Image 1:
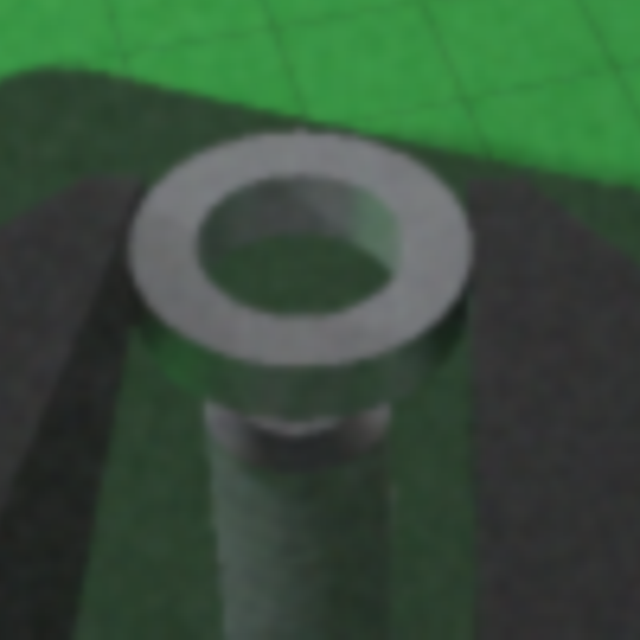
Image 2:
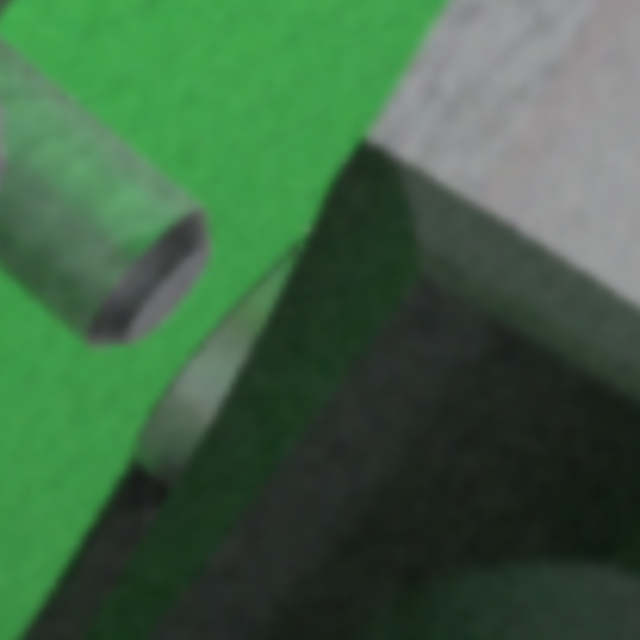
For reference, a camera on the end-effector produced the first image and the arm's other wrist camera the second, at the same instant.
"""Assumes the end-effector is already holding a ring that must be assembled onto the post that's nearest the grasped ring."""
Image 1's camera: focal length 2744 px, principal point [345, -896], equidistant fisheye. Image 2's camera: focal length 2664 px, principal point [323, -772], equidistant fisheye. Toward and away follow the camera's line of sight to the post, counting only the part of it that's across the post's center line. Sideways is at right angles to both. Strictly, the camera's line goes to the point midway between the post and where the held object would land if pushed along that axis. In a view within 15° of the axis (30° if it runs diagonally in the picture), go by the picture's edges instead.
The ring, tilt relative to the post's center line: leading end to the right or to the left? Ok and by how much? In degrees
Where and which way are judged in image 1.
Left, 2°

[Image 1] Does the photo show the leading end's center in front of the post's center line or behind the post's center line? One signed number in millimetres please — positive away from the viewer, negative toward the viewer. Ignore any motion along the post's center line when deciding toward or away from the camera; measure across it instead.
+3

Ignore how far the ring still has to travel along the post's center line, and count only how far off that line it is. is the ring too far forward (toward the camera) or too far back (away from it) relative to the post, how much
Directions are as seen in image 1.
too far back, 3 mm
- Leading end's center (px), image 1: [300, 303]
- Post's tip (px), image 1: [296, 386]
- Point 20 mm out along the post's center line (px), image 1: [284, 150]
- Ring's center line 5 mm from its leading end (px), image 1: [300, 244]
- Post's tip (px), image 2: [168, 296]
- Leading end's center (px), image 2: [239, 336]
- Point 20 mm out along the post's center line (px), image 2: [430, 508]
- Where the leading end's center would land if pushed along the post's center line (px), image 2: [186, 291]
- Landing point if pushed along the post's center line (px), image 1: [302, 350]
